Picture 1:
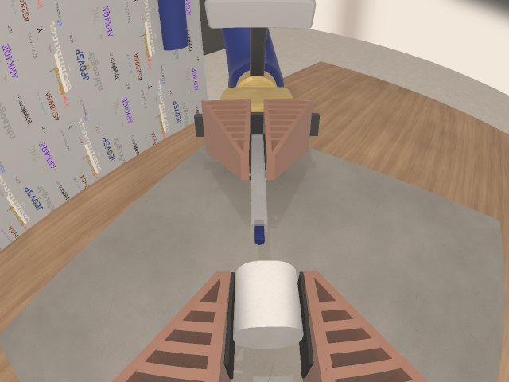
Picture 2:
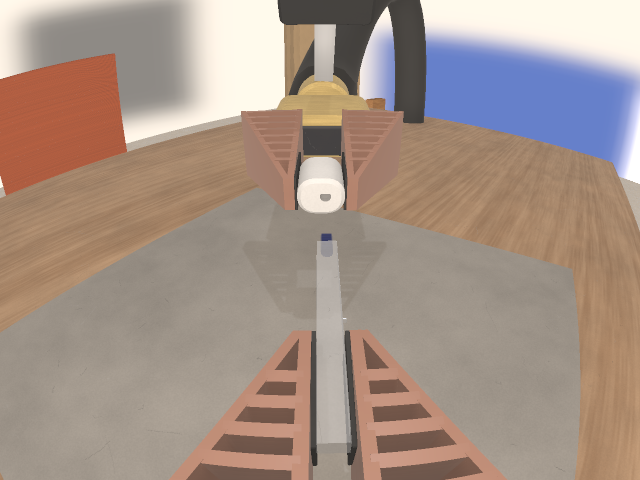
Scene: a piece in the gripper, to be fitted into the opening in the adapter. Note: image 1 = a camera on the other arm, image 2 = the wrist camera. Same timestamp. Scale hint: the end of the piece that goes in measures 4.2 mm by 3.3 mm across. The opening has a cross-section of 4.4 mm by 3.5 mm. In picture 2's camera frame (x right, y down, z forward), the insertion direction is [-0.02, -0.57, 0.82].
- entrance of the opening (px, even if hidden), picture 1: (260, 271)
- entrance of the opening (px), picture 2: (325, 196)
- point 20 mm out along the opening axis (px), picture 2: (326, 224)
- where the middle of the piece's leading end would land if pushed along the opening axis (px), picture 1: (260, 281)
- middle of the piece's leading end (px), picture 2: (326, 236)
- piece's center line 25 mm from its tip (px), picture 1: (258, 197)
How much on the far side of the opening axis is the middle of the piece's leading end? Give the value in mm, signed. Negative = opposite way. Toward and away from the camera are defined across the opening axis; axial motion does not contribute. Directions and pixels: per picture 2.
6
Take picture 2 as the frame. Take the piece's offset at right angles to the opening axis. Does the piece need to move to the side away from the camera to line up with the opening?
No
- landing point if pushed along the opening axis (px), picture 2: (325, 209)
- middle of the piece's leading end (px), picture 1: (259, 241)
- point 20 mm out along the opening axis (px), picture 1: (259, 228)
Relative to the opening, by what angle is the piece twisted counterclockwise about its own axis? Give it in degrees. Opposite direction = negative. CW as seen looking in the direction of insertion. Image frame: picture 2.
0.0
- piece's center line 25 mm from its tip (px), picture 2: (327, 279)
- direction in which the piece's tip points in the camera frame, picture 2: [-0.02, -0.52, 0.86]
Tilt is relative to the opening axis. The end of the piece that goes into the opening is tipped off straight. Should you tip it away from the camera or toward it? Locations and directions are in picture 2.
toward
